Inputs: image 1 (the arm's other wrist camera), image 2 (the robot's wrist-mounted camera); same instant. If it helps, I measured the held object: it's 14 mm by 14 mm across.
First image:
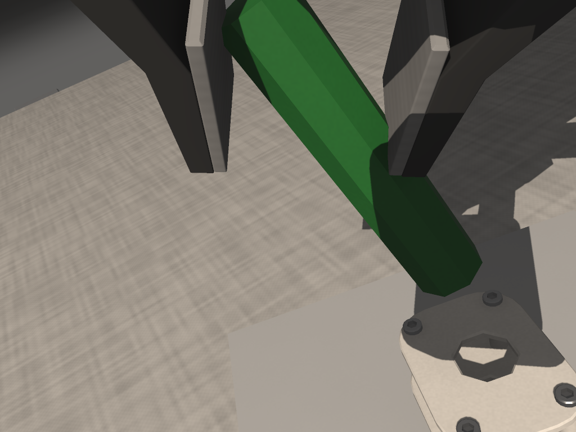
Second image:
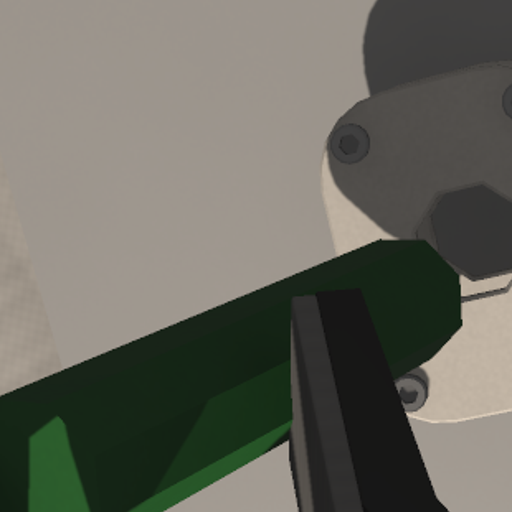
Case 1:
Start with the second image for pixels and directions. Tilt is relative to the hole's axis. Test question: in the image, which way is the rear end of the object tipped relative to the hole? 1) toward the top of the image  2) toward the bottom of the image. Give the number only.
2

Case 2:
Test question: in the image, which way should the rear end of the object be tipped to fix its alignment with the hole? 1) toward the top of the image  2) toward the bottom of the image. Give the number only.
1

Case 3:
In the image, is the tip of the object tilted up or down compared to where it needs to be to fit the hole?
up

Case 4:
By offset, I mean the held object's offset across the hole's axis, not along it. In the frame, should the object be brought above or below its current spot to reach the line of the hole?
Above

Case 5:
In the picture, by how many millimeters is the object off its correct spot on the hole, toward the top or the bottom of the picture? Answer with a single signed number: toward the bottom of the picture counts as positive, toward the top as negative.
+2.3 mm

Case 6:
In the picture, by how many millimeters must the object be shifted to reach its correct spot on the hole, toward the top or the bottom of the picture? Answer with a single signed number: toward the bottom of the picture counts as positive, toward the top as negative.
-2.3 mm

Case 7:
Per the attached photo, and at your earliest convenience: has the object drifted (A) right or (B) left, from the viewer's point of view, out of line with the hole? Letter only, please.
B

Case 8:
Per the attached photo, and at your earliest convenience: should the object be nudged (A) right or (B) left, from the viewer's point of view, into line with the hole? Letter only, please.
A

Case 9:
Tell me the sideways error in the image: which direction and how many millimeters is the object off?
Left, 4.6 mm

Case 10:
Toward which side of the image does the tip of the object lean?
Right
